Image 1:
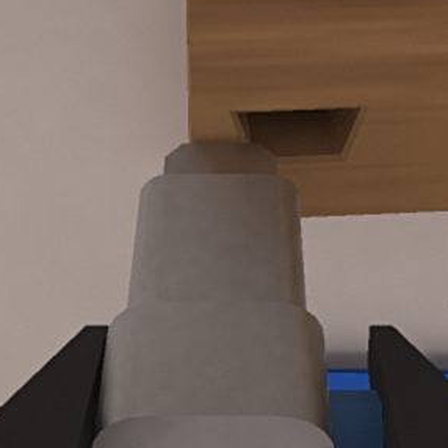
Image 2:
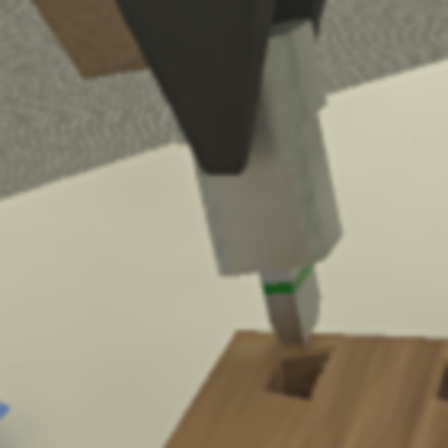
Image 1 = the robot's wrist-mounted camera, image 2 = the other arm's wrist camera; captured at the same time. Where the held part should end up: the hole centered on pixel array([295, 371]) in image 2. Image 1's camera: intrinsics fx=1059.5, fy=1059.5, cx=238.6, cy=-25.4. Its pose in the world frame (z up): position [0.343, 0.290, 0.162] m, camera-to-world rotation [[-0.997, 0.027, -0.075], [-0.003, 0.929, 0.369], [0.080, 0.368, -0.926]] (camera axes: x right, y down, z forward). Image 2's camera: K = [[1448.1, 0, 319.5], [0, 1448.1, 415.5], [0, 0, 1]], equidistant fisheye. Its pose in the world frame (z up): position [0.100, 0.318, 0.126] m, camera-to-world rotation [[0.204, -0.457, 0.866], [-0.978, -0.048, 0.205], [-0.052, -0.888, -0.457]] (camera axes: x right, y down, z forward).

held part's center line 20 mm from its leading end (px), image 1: [219, 250]
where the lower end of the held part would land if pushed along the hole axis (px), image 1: [220, 149]
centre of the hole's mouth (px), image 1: [298, 136]
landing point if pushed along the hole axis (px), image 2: [300, 342]
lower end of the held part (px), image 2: [299, 334]
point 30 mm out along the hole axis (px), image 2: [285, 209]
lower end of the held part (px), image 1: [221, 154]
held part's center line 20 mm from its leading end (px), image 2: [277, 230]

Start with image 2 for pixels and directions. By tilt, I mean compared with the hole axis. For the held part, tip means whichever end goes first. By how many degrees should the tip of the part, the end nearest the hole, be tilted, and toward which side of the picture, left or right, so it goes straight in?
8° to the left
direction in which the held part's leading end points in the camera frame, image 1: [0.00, -0.52, 0.85]

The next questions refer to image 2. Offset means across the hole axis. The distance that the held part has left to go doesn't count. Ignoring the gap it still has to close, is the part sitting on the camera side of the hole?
No

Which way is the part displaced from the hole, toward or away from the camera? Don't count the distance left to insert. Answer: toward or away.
away

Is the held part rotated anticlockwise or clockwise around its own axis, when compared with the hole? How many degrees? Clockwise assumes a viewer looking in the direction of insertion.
anticlockwise, 1°
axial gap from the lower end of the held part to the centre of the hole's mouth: 1.5 mm

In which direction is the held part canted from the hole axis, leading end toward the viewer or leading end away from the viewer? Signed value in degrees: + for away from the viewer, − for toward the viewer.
-7

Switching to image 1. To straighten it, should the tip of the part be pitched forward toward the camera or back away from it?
The tip should be pitched back away from the camera.

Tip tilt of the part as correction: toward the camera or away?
As correction, the tip should be tilted 9° away from the camera.

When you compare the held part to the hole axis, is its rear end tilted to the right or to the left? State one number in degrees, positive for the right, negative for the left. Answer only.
-6
